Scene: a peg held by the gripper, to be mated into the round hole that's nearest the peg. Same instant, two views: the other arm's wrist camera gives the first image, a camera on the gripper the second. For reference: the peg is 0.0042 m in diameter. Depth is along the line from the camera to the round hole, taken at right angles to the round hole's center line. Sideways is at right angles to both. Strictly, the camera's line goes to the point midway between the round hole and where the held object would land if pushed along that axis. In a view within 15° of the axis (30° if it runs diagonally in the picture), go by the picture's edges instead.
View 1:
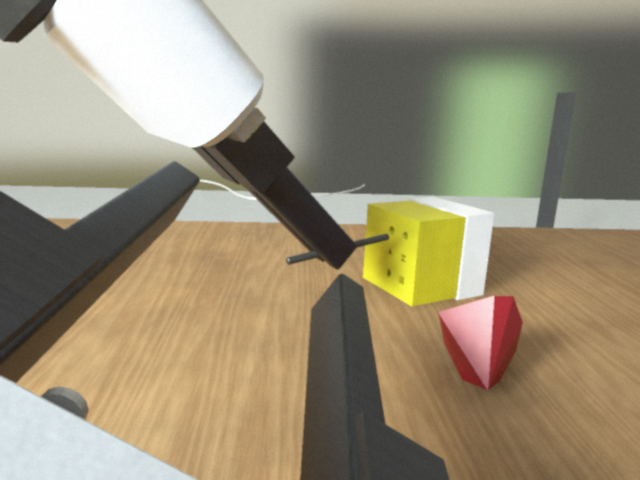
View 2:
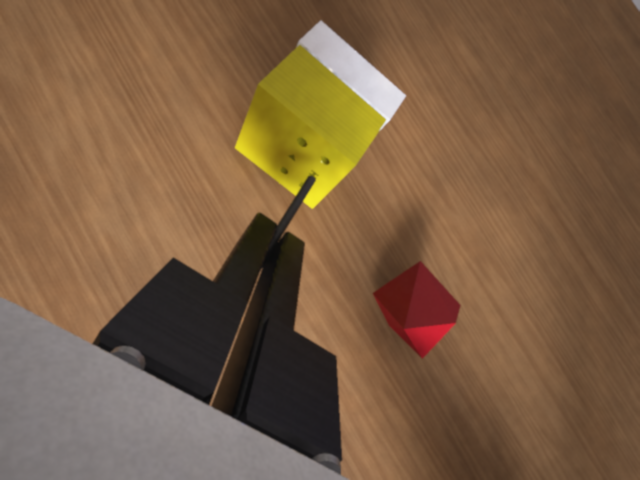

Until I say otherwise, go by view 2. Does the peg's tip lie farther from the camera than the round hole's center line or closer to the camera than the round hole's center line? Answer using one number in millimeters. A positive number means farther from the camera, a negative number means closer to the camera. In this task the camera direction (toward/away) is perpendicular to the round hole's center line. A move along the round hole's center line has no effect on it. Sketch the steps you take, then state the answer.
View 2: leading end at [312, 177], round hole at [324, 160]
View 1: leading end at [387, 236], round hole at [405, 236]
Let g be the gap along the axis, d the offset away from view 2's camera, and s the offset to the right in view 2
s ≈ 0.1 mm
In view 2 it looks 9.7 mm out along the axis: 0.78 g + 0.63 d = 9.7
In view 1 it looks -0.9 mm across the axis (down is positive): 0.96 d + 0.28 s = -0.9
Solving: g = 13.2 mm, d = -1.0 mm
Answer: -1.0

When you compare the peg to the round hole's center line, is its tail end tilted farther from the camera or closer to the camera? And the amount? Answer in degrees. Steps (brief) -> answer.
If it were straight, the peg would be seen about 54° from end-on
It's seen about 59° from end-on
Its tail end leans 59 - 54 = 5° farther from the camera, so its leading end points closer to the camera
Answer: 5° farther

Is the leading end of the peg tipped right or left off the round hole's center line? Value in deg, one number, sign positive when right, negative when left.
-4

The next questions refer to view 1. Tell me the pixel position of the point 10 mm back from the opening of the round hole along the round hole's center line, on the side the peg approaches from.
[391, 237]

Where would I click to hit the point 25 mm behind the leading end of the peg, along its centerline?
[353, 244]

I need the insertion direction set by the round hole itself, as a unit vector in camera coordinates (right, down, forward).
[0.88, -0.10, 0.46]

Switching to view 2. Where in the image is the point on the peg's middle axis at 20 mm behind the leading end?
[291, 211]

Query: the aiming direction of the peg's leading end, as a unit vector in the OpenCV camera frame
[0.45, -0.80, 0.39]

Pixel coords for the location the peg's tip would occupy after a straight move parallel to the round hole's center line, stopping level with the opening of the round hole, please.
[325, 160]

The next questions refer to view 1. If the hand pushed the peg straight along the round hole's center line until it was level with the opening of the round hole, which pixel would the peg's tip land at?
[405, 234]

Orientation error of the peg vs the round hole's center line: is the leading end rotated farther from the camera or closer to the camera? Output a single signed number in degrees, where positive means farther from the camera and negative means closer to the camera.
3

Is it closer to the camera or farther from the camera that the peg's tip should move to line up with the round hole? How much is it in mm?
0.3 mm farther
